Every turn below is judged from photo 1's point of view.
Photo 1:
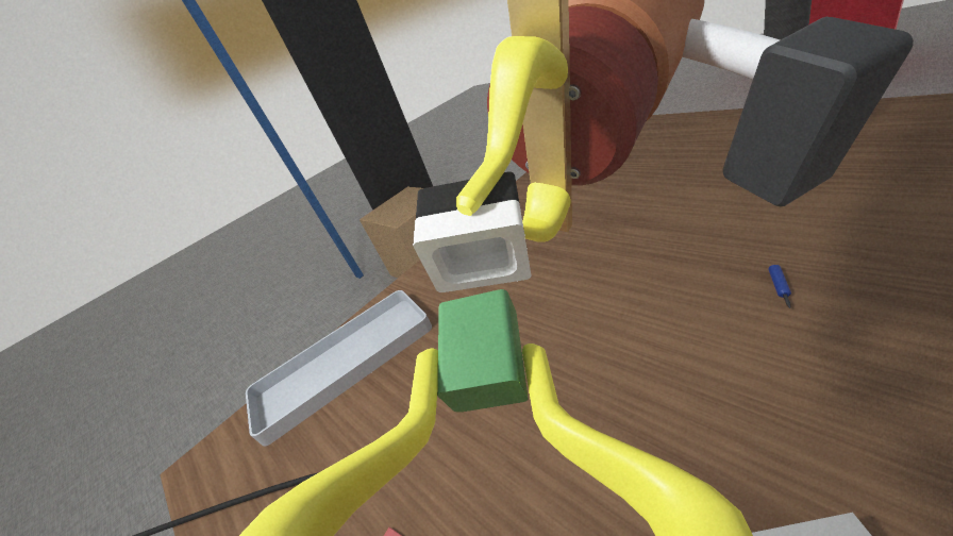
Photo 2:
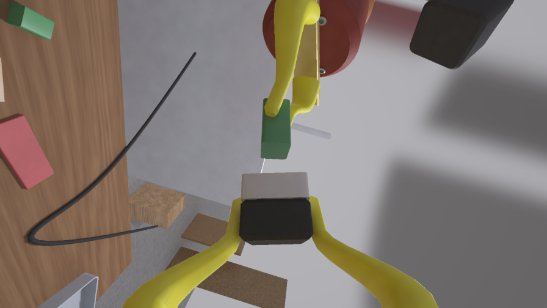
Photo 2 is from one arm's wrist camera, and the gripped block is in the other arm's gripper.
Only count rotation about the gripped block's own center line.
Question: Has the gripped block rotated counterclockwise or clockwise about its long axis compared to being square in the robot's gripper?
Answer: counterclockwise
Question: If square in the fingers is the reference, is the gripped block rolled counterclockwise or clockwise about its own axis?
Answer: counterclockwise
